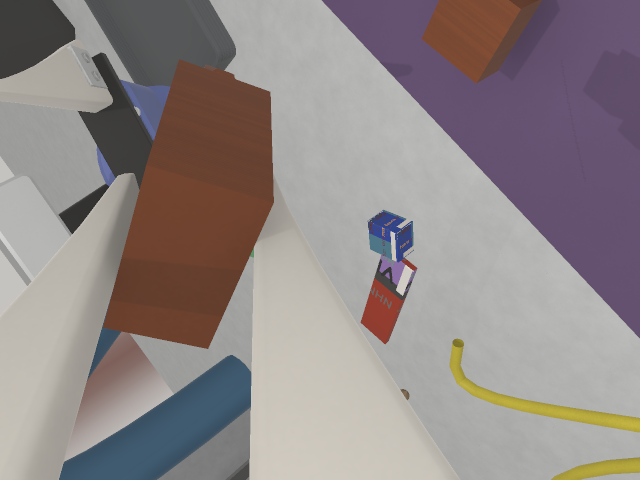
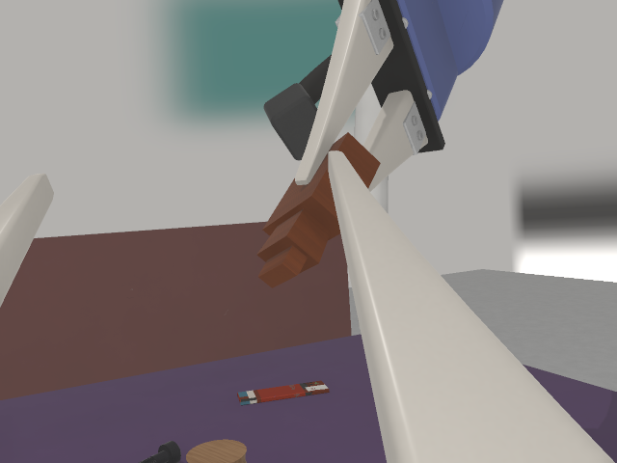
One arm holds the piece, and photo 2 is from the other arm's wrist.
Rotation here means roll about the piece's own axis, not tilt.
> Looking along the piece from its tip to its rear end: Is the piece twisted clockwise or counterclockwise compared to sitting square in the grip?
Counterclockwise
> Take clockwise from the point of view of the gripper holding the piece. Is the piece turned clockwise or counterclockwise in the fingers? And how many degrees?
Clockwise, 25°
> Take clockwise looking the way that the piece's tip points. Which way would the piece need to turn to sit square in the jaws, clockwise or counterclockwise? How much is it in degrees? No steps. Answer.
Counterclockwise, 25°
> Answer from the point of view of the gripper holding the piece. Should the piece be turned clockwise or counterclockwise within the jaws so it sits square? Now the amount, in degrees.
Counterclockwise, 25°
